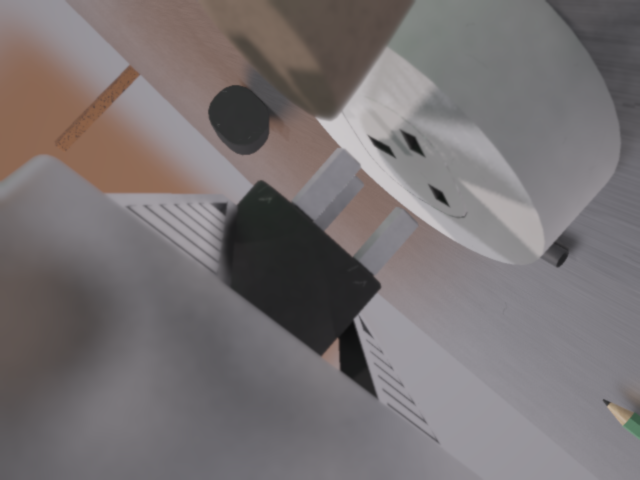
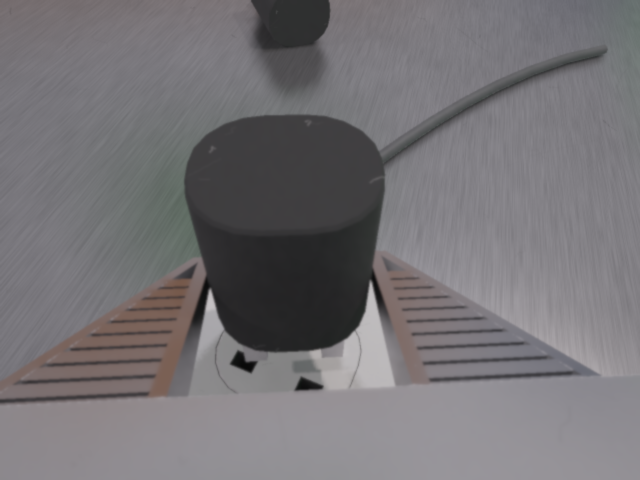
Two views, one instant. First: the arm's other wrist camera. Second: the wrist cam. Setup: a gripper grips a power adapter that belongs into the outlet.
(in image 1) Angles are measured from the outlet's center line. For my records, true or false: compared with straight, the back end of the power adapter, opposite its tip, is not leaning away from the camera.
False
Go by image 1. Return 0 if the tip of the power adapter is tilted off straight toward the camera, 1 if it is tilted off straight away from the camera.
0
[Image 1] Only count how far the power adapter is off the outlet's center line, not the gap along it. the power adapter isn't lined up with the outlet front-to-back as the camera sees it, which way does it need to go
forward, toward the camera
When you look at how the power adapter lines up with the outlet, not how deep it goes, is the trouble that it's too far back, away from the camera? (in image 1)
Yes
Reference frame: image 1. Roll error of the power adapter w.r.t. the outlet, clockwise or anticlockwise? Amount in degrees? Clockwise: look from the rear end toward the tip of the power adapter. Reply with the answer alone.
25.7° anticlockwise
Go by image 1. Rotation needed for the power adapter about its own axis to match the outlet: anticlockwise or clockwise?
clockwise
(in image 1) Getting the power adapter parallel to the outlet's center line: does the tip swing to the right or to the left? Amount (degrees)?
1.7° right
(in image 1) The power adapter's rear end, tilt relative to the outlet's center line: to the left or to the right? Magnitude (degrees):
1.7° right
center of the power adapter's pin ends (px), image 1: (365, 181)
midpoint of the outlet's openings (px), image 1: (400, 156)
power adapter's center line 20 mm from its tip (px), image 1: (315, 238)
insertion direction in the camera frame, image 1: [0.68, -0.73, 0.05]
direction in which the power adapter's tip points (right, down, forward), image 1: [0.66, -0.75, 0.02]
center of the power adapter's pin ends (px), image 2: (293, 325)
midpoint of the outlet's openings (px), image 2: (289, 349)
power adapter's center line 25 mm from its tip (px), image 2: (291, 277)
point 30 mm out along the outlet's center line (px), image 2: (289, 298)
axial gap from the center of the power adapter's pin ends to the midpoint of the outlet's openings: 10.5 mm
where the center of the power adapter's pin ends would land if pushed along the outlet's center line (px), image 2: (293, 341)
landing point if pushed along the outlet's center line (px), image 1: (392, 152)
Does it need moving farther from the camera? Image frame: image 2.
No.
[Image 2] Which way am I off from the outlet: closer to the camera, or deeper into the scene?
Deeper into the scene.
